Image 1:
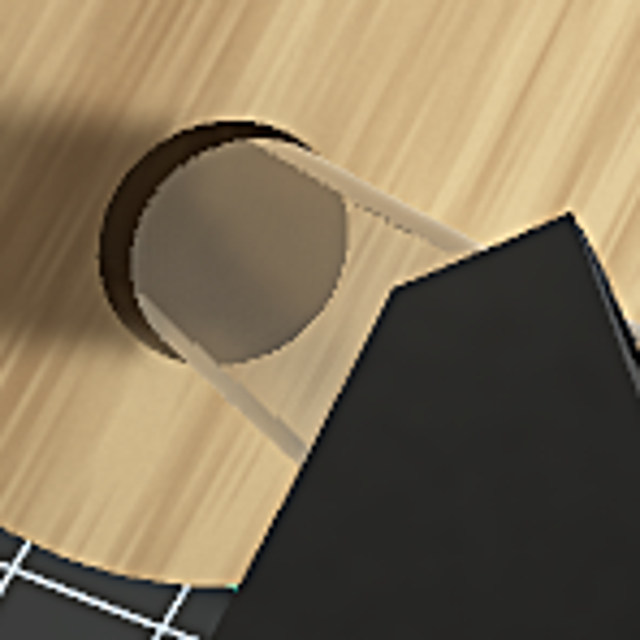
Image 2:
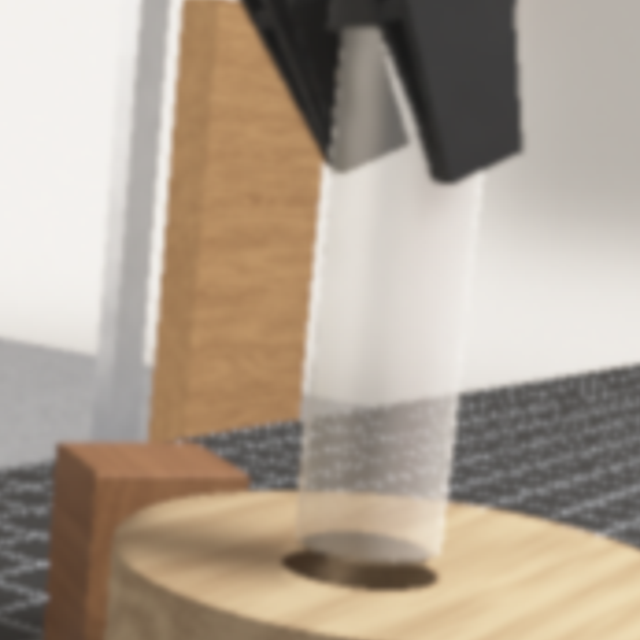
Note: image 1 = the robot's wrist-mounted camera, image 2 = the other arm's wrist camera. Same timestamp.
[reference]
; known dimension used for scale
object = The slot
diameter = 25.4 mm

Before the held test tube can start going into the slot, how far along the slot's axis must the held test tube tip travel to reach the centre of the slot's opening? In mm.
4 mm
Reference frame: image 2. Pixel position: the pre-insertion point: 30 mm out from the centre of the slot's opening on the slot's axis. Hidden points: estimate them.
(378, 384)
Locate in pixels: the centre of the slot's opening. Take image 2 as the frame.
(359, 569)
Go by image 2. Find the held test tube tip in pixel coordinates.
(366, 547)
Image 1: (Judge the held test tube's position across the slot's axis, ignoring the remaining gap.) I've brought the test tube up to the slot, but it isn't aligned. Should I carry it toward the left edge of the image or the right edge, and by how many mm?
The left edge, 1 mm
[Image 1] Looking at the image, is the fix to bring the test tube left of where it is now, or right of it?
The fix is to bring it left.
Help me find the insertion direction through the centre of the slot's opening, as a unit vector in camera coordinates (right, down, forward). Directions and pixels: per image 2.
[-0.08, 0.98, 0.17]
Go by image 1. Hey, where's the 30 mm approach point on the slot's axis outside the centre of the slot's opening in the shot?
(351, 337)
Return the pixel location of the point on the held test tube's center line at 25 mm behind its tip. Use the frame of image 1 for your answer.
(353, 329)
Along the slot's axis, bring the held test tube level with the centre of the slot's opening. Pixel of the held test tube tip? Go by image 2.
(364, 569)
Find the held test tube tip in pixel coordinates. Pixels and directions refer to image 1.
(246, 253)
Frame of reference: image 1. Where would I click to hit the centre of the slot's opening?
(226, 245)
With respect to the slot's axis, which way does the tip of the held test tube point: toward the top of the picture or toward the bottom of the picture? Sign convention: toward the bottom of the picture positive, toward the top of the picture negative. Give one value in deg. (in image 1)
0.0
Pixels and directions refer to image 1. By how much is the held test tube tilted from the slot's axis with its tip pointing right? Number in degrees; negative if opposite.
-0.1
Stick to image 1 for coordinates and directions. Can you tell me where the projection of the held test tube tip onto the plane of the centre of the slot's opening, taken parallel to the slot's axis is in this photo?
(233, 243)
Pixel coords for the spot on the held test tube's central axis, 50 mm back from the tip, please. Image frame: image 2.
(399, 234)
